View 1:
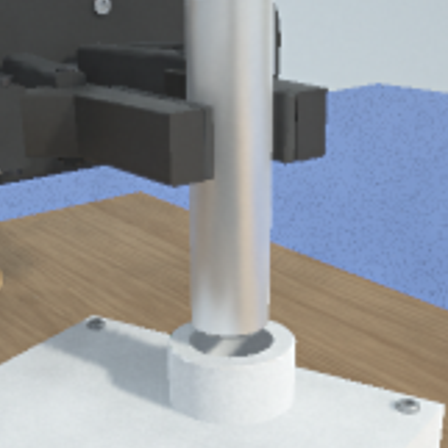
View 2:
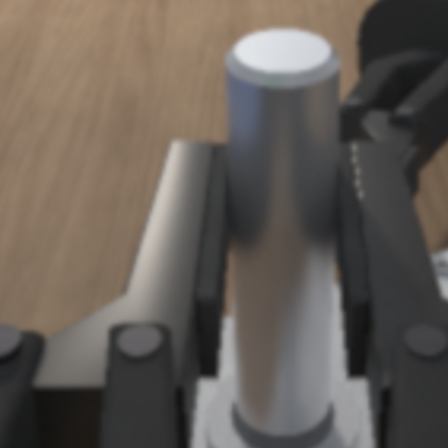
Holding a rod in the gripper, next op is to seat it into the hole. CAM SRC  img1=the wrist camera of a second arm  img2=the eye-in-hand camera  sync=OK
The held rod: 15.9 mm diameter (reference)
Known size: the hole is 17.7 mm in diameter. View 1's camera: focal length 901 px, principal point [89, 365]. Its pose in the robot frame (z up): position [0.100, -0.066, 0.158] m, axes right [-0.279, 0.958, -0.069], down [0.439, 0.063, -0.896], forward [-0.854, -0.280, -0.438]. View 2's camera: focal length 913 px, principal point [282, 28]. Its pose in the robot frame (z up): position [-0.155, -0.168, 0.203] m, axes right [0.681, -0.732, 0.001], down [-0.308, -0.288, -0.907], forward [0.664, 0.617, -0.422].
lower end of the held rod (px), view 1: [229, 326]
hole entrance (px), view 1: [231, 339]
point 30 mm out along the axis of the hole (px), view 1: [231, 200]
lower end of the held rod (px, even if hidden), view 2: [282, 402]
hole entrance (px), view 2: [282, 412]
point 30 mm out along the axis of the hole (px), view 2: [283, 272]
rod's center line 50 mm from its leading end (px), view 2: [282, 150]
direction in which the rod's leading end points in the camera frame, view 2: [0.00, 0.90, 0.43]
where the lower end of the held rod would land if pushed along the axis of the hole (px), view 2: [282, 414]
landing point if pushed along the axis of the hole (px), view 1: [229, 338]
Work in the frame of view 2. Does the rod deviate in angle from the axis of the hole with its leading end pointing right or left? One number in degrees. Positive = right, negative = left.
0
